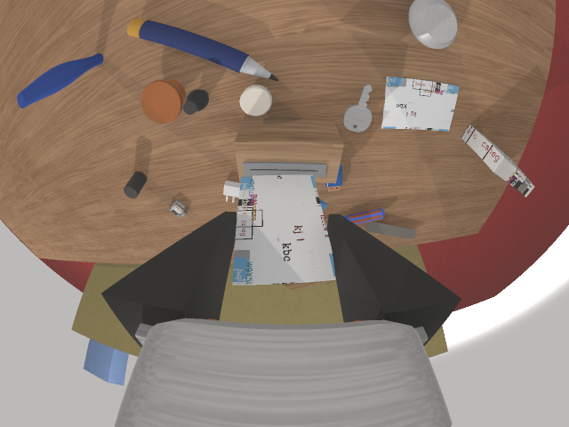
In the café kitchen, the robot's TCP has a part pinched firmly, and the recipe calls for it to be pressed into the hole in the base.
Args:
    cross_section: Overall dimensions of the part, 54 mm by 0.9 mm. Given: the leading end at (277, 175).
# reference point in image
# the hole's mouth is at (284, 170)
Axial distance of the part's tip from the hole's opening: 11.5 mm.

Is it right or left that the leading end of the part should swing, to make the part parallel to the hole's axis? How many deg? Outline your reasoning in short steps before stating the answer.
Leading end at (277, 175)
50 mm back along its center line: (281, 227)
If it were straight, that would be at (275, 227)
The difference has a component of 6.4 px right
At about 1.69 px/mm, that's 6.4 / 1.69 = 3.8 mm
Its tail end leans asin(3.8 / 50) = 4° that way, so its leading end points left
So: Right, 4 degrees
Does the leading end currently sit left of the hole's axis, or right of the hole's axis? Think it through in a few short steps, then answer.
Leading end at (277, 175), hole at (284, 170)
Gap along the axis ≈ 11.5 mm
Pushed straight in, it lands at (277, 166)
Its miss has a component of 7.1 px left
Scale that way ≈ 1.26 px/mm
Offset = 7.1 / 1.26 = 5.6 mm
So: Left
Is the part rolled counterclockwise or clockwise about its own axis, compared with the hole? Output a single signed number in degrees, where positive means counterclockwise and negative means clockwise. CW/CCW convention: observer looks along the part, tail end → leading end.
-1
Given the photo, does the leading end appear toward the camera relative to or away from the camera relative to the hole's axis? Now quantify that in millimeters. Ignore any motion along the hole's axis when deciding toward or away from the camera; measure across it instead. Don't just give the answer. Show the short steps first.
Leading end at (277, 175), hole at (284, 170)
Gap along the axis ≈ 11.5 mm
Pushed straight in, it lands at (277, 166)
Its miss has a component of 3.5 px toward the camera
Scale that way ≈ 1.02 px/mm
Offset = 3.5 / 1.02 = 3.4 mm
So: Toward, 3.4 mm
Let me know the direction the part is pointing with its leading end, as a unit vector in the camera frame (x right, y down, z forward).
[-0.07, -0.74, 0.67]
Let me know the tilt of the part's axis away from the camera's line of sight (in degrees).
38 degrees
